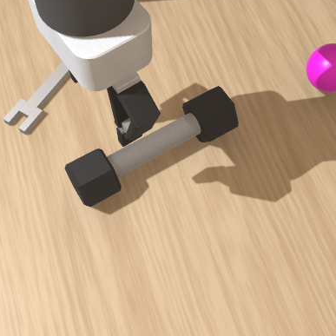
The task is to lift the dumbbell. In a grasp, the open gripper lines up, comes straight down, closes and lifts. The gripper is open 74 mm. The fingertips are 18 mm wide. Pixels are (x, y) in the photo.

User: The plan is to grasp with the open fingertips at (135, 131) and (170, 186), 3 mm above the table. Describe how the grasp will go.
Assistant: It's held firmly, and lifts cleanly.
